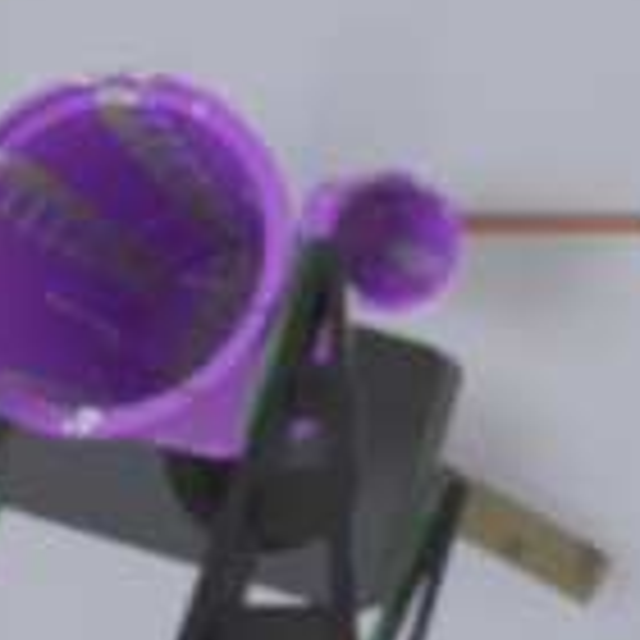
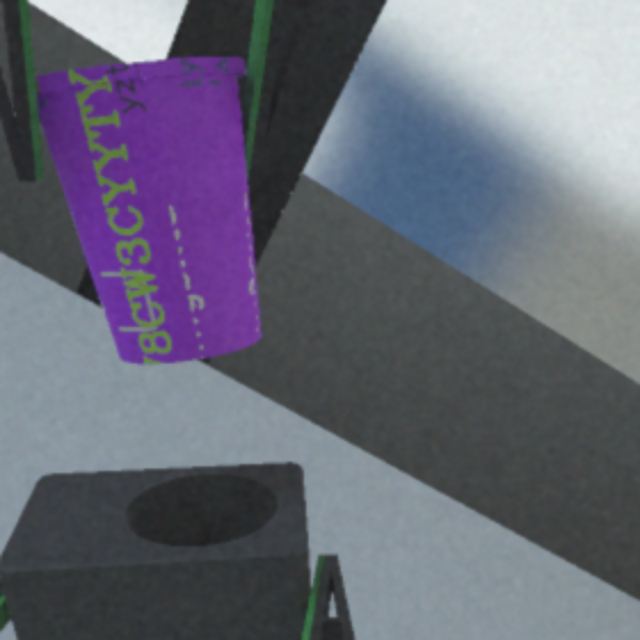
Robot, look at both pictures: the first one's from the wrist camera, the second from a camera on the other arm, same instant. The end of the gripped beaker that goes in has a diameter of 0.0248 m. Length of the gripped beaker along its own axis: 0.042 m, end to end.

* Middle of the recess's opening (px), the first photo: (268, 443)
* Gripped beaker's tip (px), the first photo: (243, 349)
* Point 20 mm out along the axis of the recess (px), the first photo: (228, 437)
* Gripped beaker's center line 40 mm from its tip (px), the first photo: (111, 252)
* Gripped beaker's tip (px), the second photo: (191, 345)
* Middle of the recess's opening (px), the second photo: (202, 507)
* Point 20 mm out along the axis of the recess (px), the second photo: (189, 404)
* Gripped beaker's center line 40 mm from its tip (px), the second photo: (136, 87)
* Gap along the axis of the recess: 27 mm
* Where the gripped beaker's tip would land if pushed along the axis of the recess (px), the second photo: (207, 482)
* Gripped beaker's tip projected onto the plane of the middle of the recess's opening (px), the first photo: (295, 367)
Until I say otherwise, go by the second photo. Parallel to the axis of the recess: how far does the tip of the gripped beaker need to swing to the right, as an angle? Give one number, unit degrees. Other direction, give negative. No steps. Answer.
-4.8
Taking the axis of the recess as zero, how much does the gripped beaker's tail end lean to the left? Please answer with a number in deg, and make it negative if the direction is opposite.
4.8
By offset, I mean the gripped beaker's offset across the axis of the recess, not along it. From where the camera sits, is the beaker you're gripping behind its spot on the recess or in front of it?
Behind
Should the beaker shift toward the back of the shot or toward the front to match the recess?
Toward the front
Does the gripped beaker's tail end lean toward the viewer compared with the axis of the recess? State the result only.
No
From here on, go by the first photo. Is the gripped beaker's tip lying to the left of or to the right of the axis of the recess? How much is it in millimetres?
Right, 3 mm
